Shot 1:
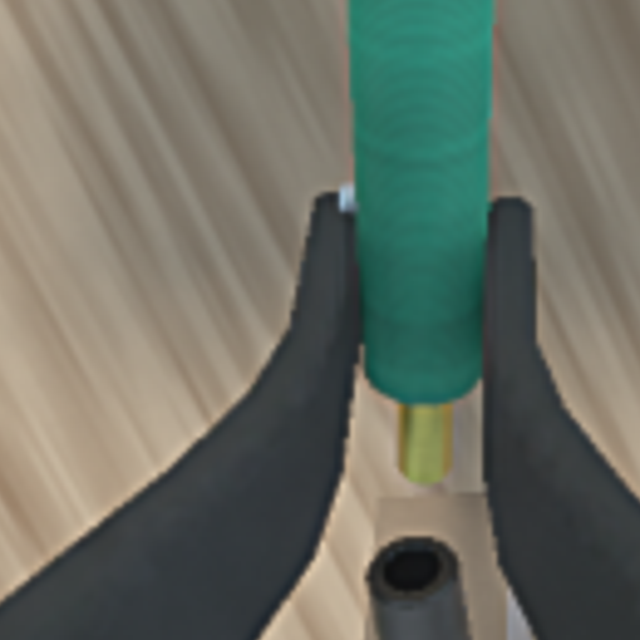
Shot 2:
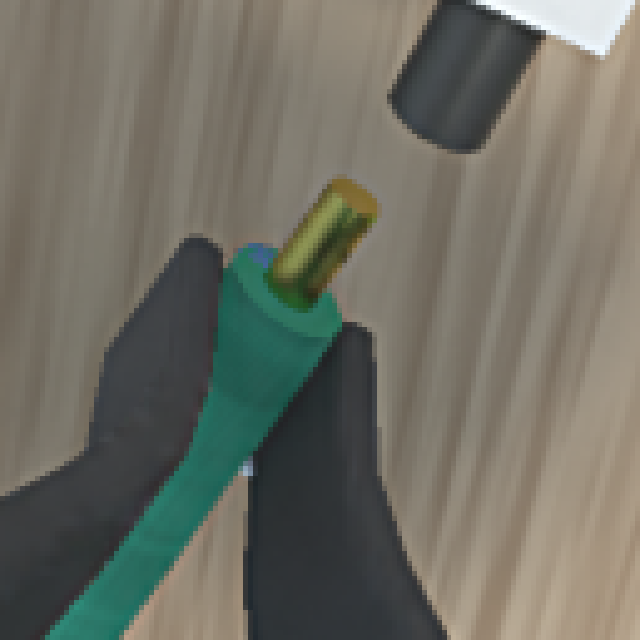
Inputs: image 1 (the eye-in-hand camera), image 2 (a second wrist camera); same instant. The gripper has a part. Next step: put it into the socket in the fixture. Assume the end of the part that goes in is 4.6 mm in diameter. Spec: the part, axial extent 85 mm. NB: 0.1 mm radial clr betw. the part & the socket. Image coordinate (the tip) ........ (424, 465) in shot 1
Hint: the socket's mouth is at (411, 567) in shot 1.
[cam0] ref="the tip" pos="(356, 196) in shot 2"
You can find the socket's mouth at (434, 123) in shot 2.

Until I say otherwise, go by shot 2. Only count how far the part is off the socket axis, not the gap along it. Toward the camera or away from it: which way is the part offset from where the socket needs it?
Away
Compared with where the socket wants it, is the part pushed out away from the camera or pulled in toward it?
Pushed out
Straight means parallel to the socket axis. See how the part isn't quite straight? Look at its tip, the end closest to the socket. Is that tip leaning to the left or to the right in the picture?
Right
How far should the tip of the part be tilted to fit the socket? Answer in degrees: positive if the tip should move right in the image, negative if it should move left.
-7.3°
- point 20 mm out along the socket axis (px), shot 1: (377, 369)
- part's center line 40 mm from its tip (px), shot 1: (420, 34)
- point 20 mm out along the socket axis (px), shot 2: (322, 331)
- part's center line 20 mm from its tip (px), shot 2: (222, 380)
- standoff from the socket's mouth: 8.9 mm
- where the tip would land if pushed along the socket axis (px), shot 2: (406, 101)
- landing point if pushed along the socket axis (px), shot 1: (438, 552)
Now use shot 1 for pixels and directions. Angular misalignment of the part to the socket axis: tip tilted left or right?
left
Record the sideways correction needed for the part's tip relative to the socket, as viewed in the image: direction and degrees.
Right, 7.4°
